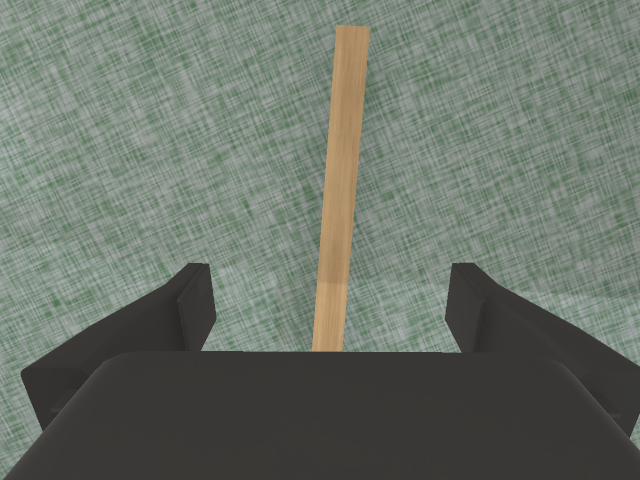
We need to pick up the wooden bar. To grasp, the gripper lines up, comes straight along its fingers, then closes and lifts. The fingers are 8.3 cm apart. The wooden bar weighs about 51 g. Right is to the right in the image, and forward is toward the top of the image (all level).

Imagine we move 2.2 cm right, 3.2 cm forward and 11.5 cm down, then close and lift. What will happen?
It's held firmly, and lifts cleanly.
